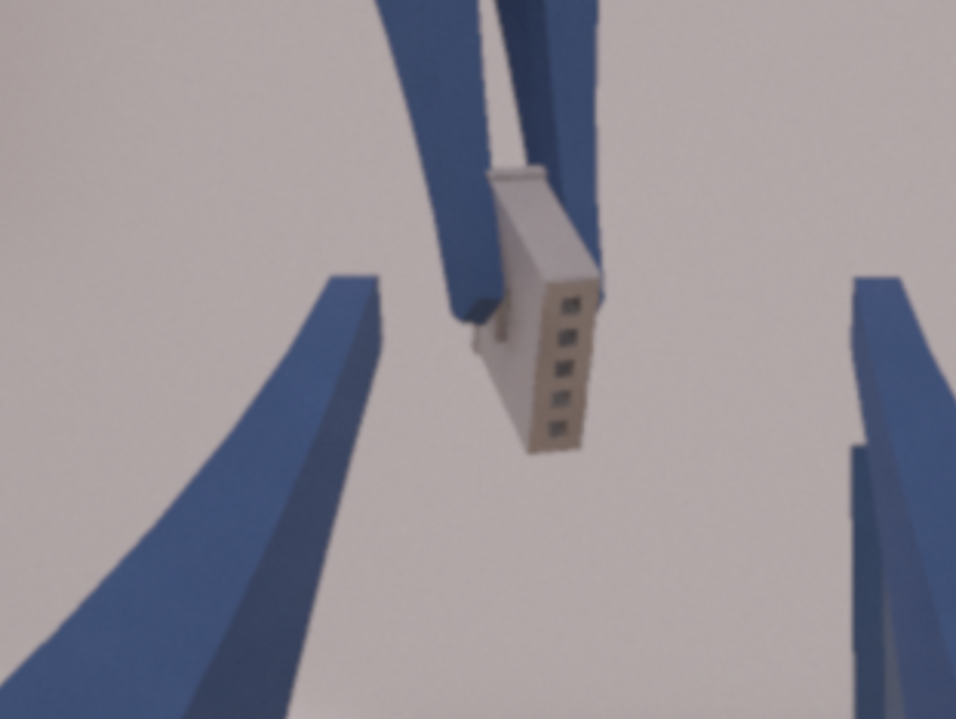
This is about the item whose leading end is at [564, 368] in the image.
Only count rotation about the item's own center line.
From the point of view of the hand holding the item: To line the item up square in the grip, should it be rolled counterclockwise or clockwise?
Counterclockwise
